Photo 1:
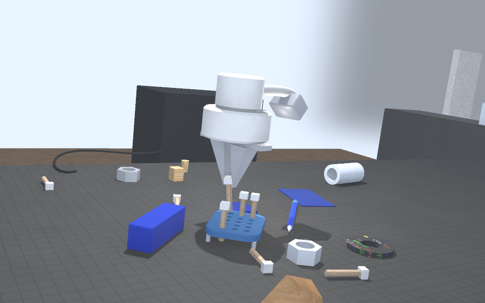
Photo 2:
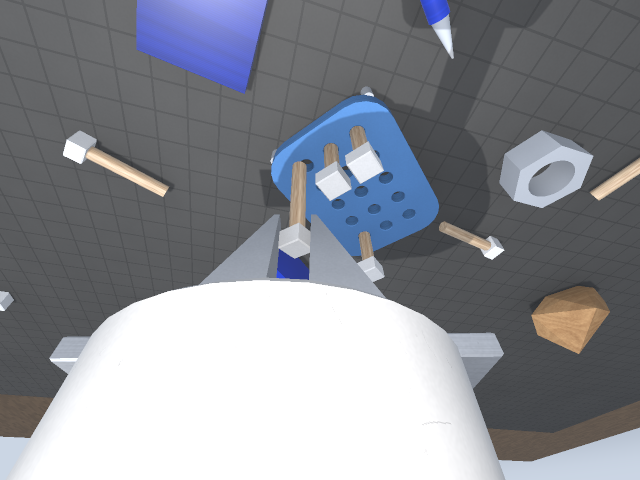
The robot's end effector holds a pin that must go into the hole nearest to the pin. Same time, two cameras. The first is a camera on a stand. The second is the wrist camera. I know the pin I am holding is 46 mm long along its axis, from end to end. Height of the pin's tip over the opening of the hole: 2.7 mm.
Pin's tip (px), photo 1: (229, 210)
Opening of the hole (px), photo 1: (230, 213)
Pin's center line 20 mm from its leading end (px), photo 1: (229, 196)
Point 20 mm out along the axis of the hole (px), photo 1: (232, 198)
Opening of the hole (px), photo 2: (306, 166)
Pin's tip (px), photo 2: (299, 166)
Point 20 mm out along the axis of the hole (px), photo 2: (305, 190)
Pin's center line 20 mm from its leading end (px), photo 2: (298, 198)
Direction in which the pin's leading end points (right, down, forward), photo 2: [-0.02, -0.81, 0.58]
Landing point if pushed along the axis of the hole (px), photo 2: (299, 164)
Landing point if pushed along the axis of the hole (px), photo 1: (229, 212)

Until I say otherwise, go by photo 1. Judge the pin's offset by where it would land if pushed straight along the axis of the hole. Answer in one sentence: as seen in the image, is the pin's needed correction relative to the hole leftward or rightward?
Its needed correction is rightward.

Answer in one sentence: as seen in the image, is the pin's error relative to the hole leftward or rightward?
Its error is leftward.

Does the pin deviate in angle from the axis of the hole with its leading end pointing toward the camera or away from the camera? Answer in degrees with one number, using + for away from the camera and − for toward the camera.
9

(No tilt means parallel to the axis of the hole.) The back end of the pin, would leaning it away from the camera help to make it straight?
Yes

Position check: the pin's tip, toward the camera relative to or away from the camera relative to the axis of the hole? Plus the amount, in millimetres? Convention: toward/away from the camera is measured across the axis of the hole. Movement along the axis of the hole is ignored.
3.0 mm away

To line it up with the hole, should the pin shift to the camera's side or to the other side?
the camera's side

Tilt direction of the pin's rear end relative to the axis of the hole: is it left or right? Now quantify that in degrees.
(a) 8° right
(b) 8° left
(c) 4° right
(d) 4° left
b

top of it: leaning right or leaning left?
left
